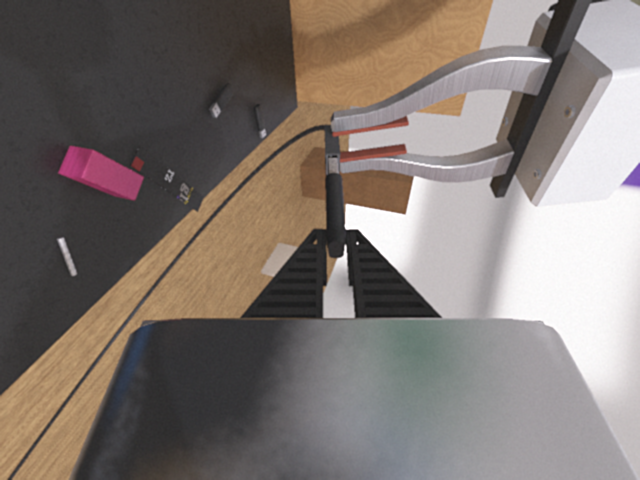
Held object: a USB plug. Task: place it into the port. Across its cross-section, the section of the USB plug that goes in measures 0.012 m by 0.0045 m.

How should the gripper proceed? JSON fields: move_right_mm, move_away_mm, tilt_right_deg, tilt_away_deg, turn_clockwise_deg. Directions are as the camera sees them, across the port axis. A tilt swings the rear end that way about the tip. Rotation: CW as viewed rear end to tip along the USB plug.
{"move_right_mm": 0.0, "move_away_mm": 0.0, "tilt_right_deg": 0, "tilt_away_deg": 0, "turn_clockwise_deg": 0}
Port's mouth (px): (332, 165)
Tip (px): (332, 167)
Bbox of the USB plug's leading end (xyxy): [328, 157, 337, 176]
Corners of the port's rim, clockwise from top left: (327, 155), (337, 155), (337, 174), (327, 174)
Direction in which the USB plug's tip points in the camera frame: [0.00, -0.80, 0.60]
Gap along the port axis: 1.5 mm
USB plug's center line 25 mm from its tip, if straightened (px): (334, 203)
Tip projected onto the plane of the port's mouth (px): (332, 165)
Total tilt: 0 degrees
